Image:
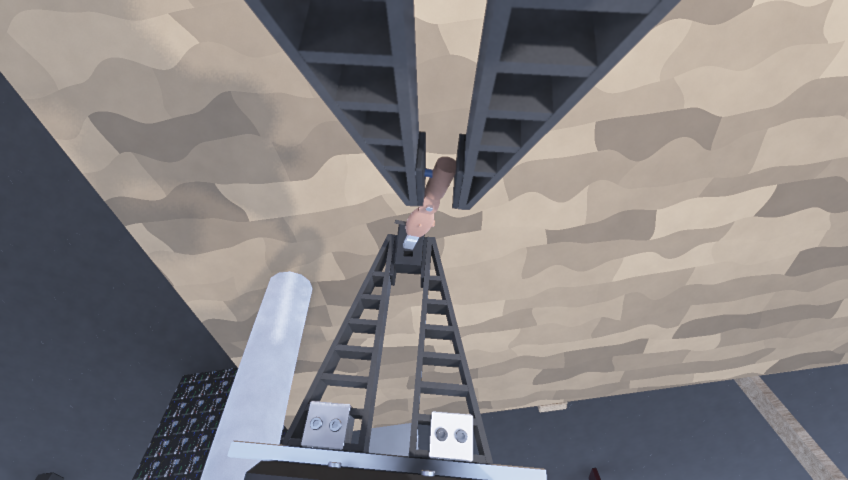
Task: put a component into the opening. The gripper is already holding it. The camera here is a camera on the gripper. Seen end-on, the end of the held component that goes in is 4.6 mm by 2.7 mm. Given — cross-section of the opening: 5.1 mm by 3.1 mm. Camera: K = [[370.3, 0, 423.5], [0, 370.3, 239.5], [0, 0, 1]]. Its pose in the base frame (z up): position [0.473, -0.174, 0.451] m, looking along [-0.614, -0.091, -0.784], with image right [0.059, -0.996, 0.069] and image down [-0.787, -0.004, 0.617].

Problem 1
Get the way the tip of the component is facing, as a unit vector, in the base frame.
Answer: [-0.88, 0.15, -0.45]
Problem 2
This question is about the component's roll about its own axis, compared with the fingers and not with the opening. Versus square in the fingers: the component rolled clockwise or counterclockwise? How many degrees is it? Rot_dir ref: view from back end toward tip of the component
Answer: Hard to tell from this view: probably between 20 degrees clockwise and 8 degrees counterclockwise. I'd look again from closer, or from another side.
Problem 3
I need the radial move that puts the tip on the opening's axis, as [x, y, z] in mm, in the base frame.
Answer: [1.4, 0.7, -2.6]
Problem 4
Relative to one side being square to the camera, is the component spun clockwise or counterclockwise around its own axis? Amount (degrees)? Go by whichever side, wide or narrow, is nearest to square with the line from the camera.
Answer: Hard to tell from this view: probably between 4 degrees counterclockwise and 32 degrees counterclockwise. A closer look or another angle would help.
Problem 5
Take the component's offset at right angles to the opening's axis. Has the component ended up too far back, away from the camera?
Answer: No
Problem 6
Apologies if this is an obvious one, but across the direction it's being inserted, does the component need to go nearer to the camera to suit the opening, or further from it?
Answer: further
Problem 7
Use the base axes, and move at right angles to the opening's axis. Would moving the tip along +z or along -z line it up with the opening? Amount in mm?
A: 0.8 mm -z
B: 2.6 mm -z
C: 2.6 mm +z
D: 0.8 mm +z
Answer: B
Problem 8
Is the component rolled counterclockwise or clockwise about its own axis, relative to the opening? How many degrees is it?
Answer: Hard to tell from this view: somewhere between 12 degrees clockwise and 16 degrees counterclockwise. I'd look again from closer, or from another side.
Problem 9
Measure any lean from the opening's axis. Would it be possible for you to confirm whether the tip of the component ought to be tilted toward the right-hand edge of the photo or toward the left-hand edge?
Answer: It ought to be tilted toward the right-hand edge.
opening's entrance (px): (408, 253)
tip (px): (407, 246)
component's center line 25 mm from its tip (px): (419, 222)
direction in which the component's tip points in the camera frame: [-0.23, 0.41, 0.88]
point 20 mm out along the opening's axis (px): (406, 238)
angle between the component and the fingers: 15 degrees
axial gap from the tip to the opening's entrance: 17.3 mm
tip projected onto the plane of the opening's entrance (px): (409, 258)
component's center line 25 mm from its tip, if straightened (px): (404, 224)
